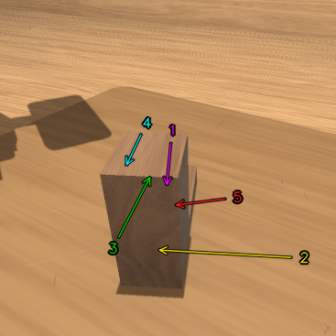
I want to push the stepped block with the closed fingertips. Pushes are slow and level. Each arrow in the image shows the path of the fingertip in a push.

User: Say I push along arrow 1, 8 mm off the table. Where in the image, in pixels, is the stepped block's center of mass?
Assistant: (158, 206)

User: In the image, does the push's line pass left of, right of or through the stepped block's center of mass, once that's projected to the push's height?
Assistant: Through it

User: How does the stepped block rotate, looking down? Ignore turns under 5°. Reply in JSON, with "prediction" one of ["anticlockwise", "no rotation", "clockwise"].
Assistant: {"prediction": "no rotation"}
